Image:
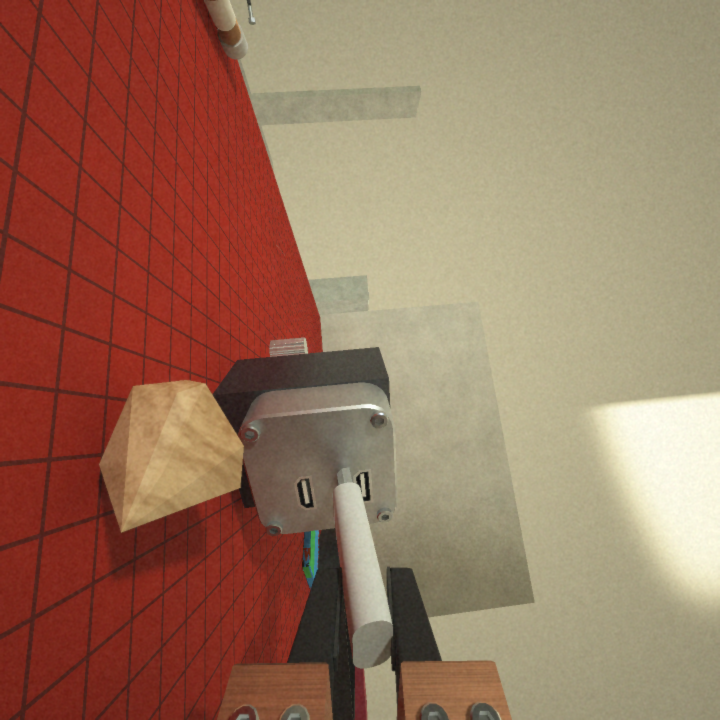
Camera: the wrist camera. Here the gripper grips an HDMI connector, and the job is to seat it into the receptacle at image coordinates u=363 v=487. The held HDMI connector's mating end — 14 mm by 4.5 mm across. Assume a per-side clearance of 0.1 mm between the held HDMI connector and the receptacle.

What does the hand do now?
Swing the HDMI connector's back end 7° left, pivoting on its tip. Turn it 4° counterclockwise, as seen from its back end. Move the HDMI connector 7.2 mm right and 3.2 mm away from the camera. Then guide it straight in.
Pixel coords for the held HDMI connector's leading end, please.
(343, 482)
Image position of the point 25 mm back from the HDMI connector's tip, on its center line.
(354, 544)
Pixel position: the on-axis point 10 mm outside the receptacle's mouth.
(365, 508)
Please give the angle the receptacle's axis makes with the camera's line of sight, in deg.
45
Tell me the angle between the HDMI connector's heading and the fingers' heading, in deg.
11
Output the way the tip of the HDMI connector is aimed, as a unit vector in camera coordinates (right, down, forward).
[-0.20, -0.38, 0.90]
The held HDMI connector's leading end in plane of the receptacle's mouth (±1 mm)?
Yes
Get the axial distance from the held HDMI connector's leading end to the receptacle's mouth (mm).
0.4
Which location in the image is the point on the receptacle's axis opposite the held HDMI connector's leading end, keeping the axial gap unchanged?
(363, 487)
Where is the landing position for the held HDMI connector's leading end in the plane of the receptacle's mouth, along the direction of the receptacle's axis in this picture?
(343, 482)
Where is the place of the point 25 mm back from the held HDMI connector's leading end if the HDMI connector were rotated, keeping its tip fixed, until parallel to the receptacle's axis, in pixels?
(344, 545)
